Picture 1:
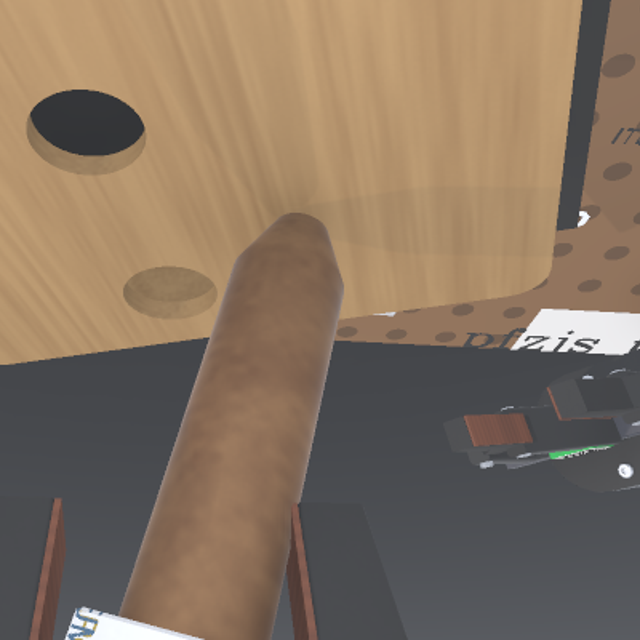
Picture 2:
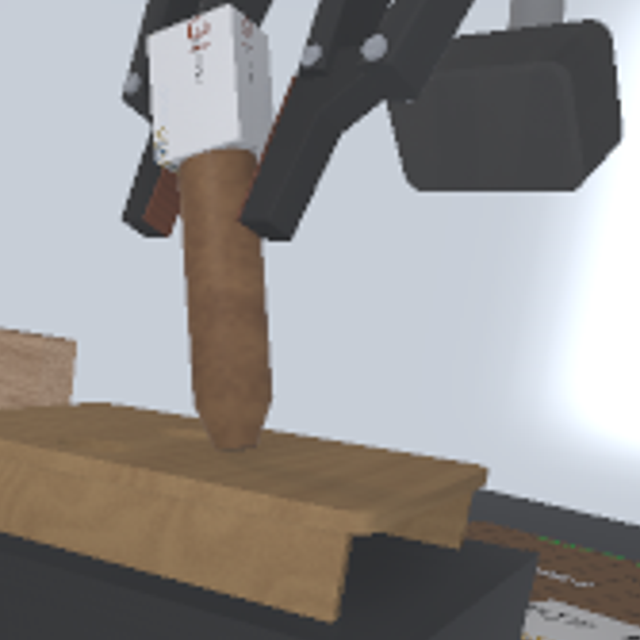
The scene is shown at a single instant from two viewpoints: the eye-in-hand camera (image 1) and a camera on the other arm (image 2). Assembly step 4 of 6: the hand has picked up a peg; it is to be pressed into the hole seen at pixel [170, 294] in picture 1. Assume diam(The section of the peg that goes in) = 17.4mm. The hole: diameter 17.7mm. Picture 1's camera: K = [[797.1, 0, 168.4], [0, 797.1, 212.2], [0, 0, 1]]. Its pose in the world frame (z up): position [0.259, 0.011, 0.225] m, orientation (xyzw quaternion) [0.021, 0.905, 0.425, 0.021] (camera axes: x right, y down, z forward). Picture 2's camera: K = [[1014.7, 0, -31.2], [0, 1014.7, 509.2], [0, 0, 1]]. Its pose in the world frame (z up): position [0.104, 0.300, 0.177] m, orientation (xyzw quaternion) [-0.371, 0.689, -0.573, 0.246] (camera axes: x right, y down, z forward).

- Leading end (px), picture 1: [301, 231]
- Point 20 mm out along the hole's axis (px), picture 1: [168, 391]
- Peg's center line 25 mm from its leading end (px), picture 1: [266, 360]
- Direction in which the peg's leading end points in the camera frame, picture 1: [0.30, -0.72, 0.62]
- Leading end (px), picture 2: [236, 448]
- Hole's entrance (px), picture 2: [96, 445]
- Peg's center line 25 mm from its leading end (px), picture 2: [228, 337]
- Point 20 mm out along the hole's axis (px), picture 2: [106, 357]
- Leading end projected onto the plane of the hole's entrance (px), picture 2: [234, 460]
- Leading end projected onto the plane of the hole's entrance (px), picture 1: [299, 219]
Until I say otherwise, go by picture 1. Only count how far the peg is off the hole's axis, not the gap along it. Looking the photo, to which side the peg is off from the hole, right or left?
Right
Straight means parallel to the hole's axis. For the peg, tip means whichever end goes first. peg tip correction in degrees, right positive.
-16
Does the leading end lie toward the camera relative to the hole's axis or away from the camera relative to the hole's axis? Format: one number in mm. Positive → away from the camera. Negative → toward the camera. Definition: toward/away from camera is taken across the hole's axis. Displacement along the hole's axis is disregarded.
-20.8
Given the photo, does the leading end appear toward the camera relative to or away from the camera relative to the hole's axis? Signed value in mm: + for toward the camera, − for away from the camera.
20.8
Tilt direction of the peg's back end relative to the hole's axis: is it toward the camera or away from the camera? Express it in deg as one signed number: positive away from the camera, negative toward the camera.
-2
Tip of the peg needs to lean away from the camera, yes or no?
No
